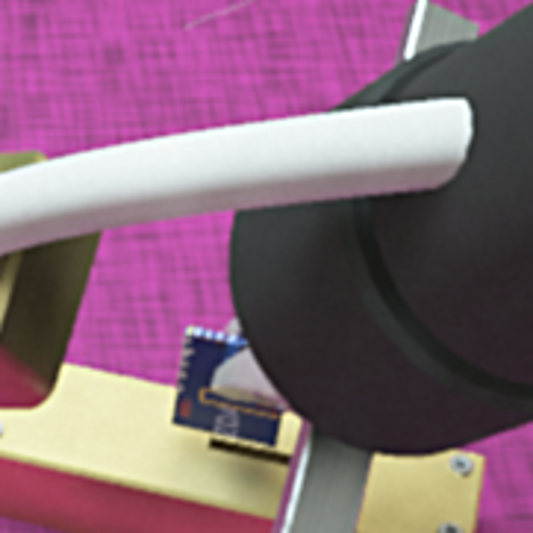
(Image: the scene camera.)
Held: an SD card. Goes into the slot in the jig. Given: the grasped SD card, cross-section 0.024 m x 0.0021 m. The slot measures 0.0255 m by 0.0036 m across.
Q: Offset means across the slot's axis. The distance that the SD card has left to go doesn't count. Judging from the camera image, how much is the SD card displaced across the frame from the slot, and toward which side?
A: 9.8 mm toward the left
